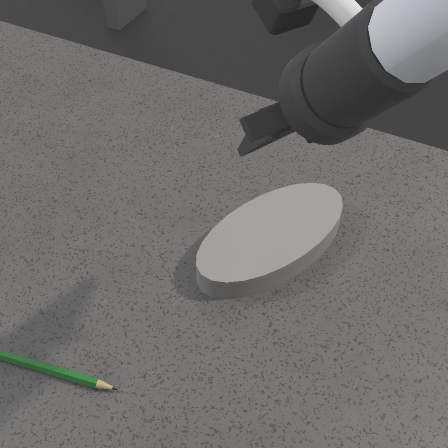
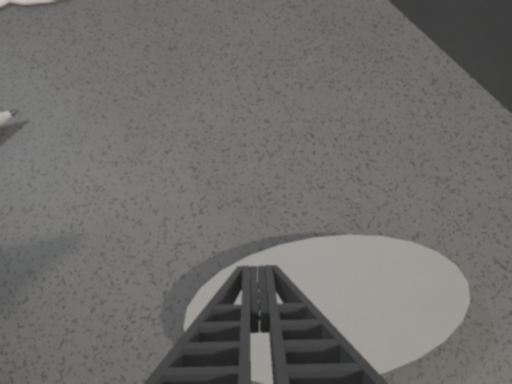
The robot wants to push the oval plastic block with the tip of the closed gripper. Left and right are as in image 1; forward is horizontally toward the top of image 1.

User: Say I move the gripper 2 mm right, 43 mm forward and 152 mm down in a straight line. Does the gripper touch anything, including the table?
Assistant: Yes
